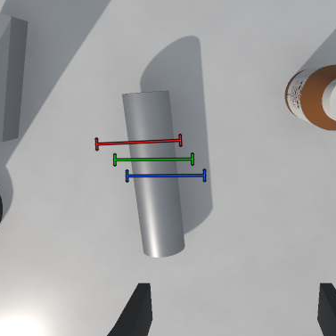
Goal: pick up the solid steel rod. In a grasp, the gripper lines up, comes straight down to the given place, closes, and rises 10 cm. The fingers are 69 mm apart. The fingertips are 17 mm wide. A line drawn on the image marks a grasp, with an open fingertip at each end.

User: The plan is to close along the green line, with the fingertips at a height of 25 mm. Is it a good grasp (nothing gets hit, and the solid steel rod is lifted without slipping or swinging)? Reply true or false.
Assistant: false
